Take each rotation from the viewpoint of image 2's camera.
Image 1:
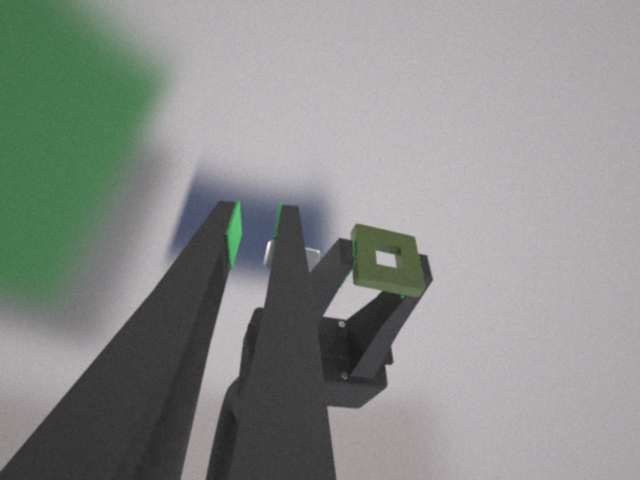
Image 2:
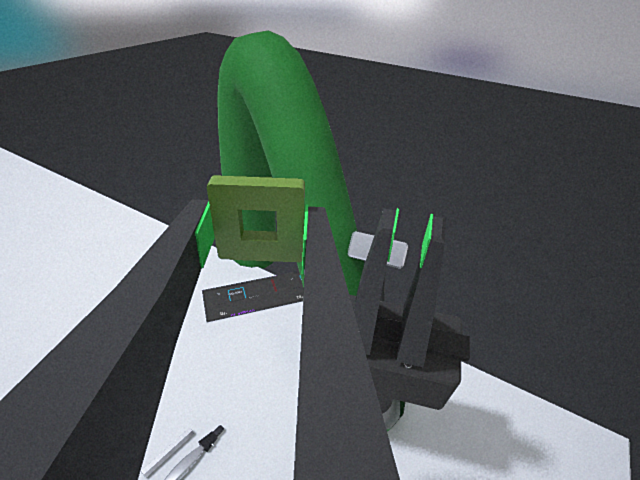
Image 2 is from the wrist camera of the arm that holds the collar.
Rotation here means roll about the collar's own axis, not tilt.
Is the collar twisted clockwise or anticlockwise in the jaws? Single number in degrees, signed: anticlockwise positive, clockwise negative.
2
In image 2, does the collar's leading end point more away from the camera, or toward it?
Away
